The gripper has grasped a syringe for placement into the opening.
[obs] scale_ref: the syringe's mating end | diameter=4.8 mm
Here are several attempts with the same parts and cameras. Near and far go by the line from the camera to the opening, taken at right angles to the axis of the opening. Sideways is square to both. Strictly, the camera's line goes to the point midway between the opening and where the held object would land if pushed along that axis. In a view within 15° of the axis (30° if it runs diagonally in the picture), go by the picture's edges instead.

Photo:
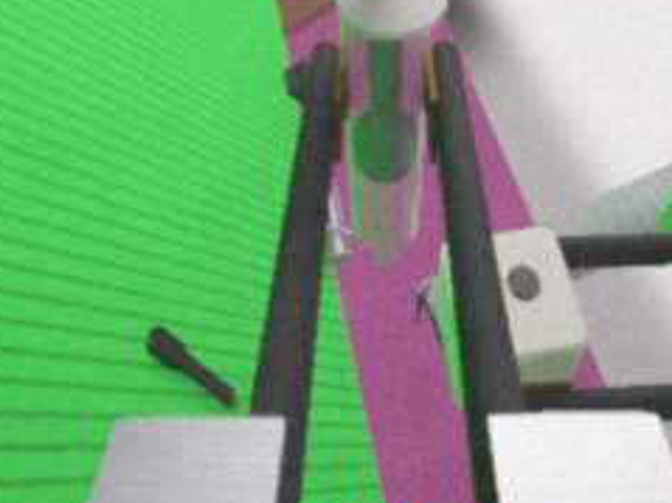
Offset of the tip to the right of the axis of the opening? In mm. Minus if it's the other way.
-33

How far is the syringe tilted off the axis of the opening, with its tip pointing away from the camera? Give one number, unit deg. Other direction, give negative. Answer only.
0
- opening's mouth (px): (523, 282)
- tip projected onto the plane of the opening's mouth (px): (386, 272)
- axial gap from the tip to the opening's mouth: 7 mm

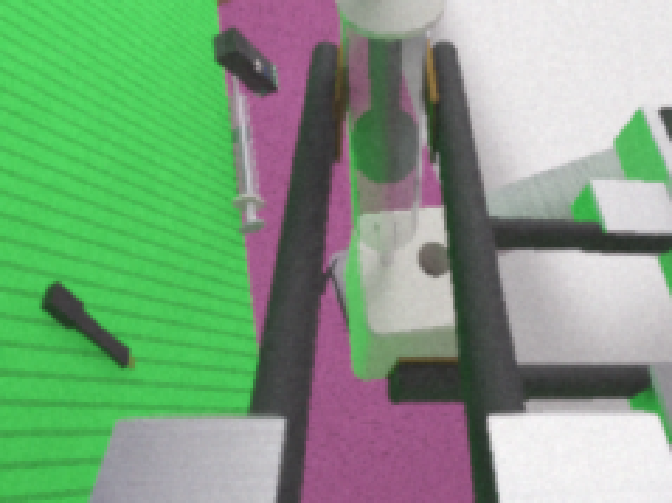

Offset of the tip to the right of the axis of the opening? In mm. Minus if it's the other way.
-11
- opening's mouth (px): (434, 259)
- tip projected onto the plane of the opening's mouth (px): (386, 259)
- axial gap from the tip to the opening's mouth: 0 mm

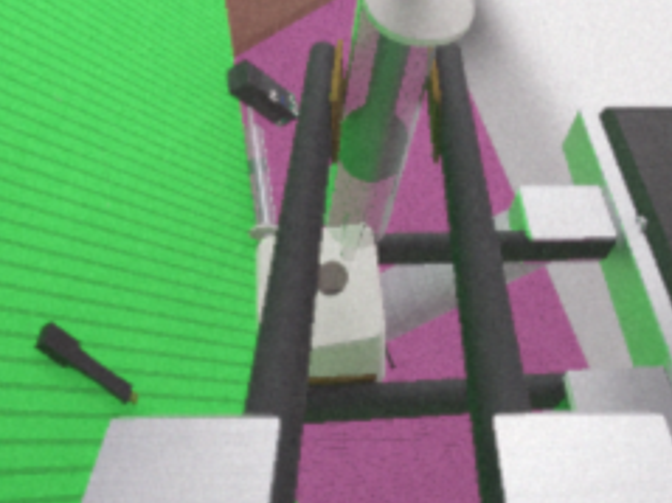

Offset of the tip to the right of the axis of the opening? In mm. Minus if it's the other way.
4

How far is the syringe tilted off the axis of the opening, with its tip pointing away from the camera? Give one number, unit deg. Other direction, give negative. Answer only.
2
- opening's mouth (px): (331, 278)
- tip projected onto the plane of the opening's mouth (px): (349, 271)
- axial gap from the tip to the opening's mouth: 9 mm

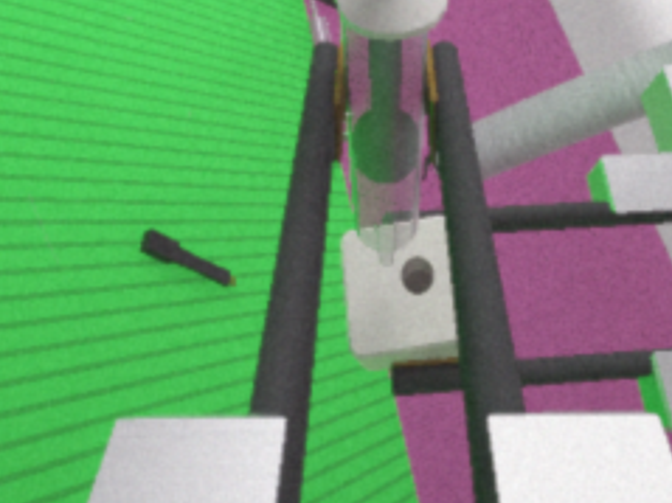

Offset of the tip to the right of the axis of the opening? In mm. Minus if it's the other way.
-7

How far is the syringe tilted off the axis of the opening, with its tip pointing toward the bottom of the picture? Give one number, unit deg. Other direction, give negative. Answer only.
13
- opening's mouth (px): (417, 275)
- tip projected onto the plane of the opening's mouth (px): (388, 266)

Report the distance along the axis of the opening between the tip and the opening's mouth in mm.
Hard to tell when looking along the axis: roughly 2 to 22 mm. A look from the side would settle it.

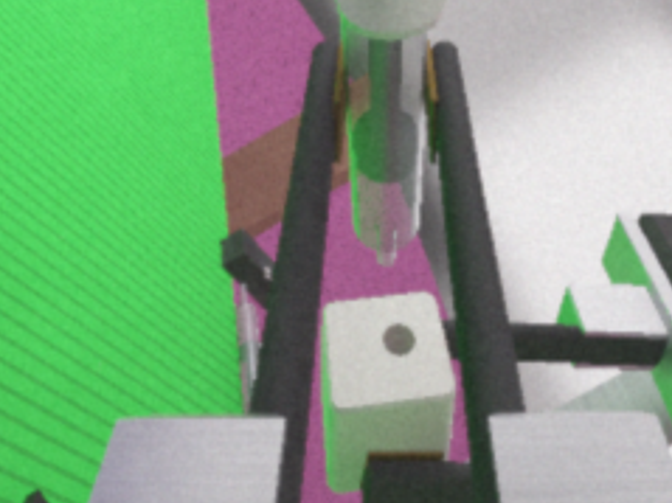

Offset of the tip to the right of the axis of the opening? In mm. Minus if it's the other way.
-4

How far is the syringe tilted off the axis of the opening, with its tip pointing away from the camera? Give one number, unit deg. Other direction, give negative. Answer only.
17
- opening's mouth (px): (399, 339)
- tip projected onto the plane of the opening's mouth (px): (382, 335)
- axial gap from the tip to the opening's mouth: 25 mm

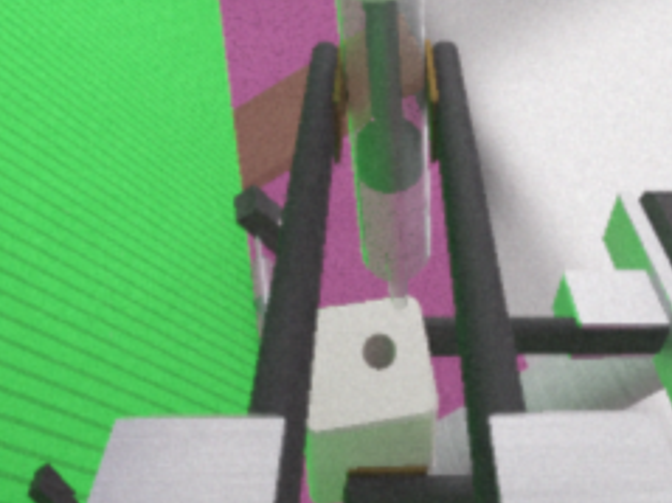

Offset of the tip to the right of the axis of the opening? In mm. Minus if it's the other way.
5

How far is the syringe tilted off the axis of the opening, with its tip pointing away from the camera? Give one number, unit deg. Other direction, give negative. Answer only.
3
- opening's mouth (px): (379, 351)
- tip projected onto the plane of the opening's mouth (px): (399, 350)
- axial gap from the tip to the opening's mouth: 18 mm

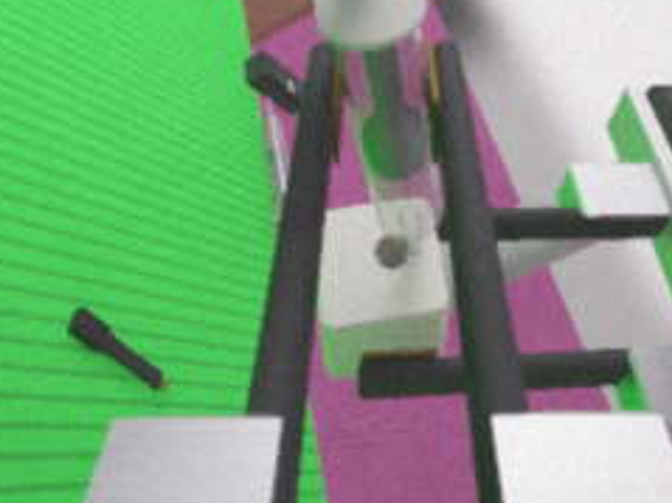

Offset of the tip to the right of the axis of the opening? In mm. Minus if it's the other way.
6

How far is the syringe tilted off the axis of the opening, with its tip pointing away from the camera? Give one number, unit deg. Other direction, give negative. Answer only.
2
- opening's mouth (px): (391, 251)
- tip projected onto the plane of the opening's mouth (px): (415, 248)
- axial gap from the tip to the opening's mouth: 0 mm

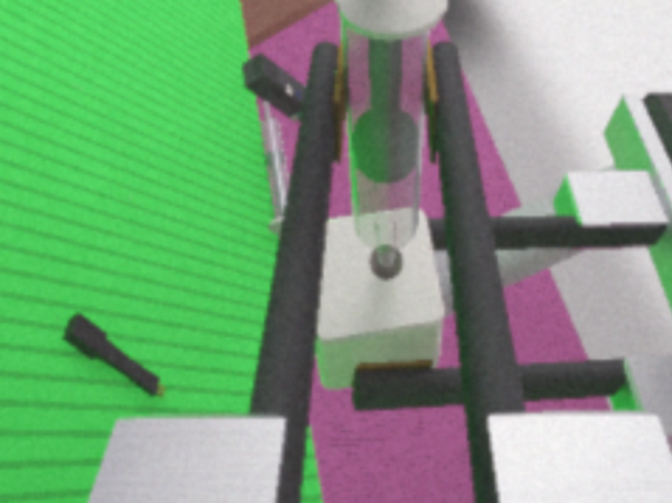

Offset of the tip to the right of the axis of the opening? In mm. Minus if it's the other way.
0

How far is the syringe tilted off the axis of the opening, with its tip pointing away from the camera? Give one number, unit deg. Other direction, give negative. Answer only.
0
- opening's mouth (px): (386, 261)
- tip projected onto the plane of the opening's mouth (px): (386, 261)
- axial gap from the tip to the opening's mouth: 1 mm
